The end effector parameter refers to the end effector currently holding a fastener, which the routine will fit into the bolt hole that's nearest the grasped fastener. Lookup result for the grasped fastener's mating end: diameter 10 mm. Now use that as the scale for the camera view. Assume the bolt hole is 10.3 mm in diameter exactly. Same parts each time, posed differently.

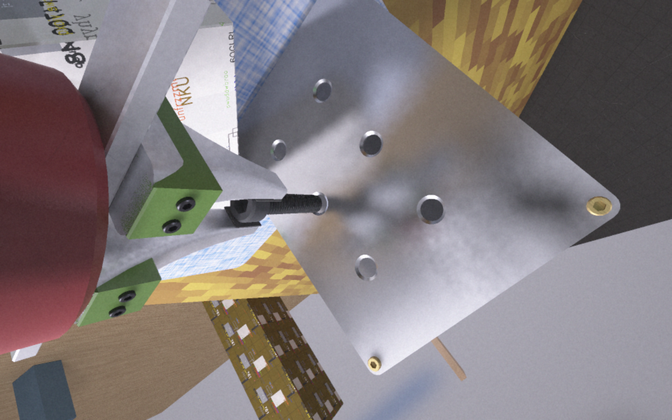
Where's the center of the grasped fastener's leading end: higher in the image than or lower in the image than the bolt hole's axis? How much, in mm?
0.0 mm

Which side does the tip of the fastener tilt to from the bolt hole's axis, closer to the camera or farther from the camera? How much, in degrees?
0 degrees

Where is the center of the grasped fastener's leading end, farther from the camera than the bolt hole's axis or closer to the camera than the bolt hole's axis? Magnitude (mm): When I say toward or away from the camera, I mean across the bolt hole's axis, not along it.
0.0 mm

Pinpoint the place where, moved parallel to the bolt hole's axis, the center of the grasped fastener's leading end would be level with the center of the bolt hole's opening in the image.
(318, 203)

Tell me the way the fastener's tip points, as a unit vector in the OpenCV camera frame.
[0.54, 0.00, 0.84]

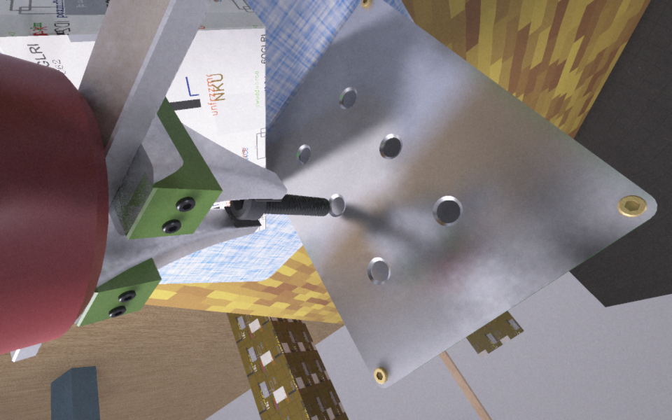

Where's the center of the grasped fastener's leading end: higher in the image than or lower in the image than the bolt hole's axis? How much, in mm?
2.2 mm lower

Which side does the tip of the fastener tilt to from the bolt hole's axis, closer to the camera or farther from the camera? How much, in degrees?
1 degree closer

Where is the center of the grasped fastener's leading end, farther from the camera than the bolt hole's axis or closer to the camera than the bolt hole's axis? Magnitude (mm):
0.3 mm farther

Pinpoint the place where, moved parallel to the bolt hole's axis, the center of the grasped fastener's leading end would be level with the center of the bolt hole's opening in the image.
(335, 209)

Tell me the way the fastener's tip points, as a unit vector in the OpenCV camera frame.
[0.65, 0.06, 0.75]

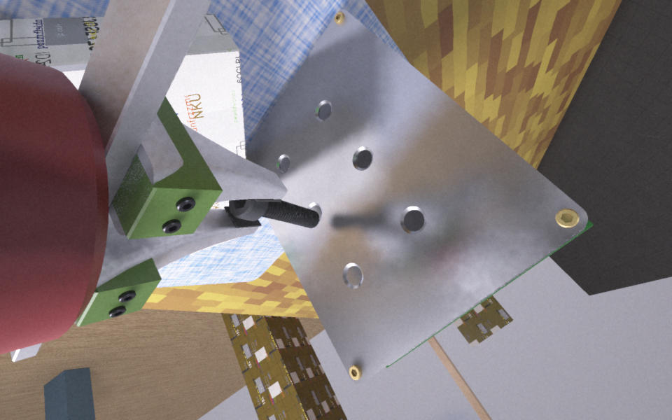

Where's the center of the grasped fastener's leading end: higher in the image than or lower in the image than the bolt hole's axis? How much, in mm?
3.5 mm lower

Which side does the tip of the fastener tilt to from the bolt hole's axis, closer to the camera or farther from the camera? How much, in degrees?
5 degrees farther

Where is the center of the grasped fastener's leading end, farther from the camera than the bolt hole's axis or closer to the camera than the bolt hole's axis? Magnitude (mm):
8.5 mm closer

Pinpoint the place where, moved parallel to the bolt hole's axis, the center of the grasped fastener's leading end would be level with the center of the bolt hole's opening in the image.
(324, 220)

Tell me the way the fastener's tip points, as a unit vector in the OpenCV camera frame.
[0.52, 0.21, 0.83]

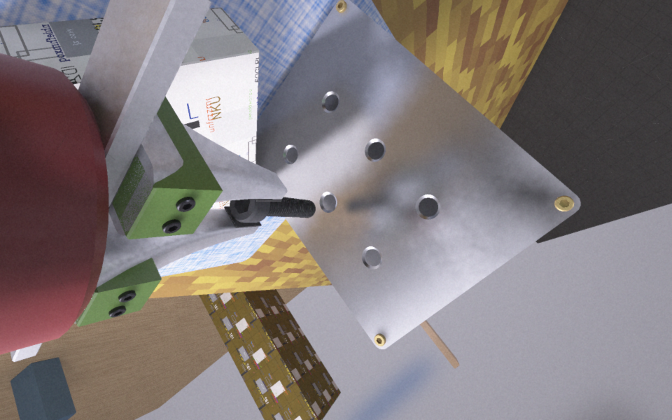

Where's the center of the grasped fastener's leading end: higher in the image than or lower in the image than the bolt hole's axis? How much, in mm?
3.4 mm lower

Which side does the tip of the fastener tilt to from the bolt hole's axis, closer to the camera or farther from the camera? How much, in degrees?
5 degrees farther

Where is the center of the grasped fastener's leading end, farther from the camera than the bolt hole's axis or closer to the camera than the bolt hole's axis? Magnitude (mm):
2.9 mm closer

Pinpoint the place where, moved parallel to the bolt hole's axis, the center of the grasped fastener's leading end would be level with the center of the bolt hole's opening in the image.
(332, 207)

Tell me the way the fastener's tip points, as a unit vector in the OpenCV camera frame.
[0.45, 0.06, 0.89]

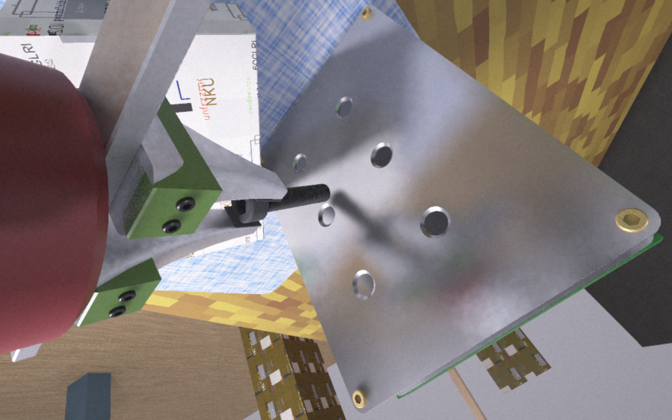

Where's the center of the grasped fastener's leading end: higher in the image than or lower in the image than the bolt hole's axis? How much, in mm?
11.2 mm higher

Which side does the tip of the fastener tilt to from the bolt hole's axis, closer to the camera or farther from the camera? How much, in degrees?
7 degrees farther

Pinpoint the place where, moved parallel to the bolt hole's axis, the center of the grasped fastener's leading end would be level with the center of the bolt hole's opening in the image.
(330, 194)

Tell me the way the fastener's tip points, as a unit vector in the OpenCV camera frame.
[0.64, -0.13, 0.76]

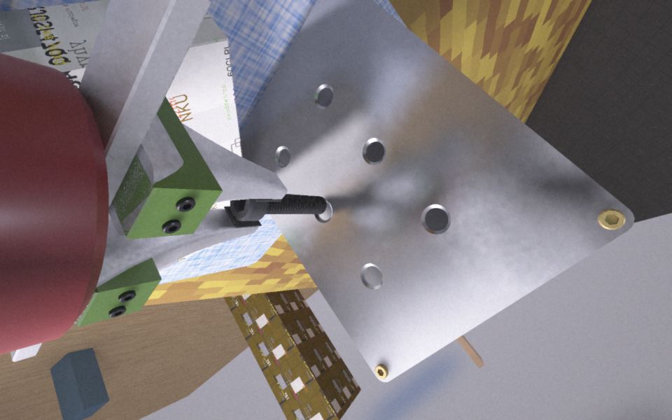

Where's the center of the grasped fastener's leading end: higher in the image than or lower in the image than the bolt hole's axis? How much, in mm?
3.4 mm higher

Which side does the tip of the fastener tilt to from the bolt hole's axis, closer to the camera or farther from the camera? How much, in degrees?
2 degrees closer

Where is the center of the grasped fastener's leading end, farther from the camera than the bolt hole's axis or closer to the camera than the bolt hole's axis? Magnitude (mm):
1.2 mm closer

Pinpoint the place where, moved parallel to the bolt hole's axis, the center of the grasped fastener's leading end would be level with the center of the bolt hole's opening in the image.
(324, 205)

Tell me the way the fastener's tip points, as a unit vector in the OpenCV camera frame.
[0.60, 0.03, 0.80]
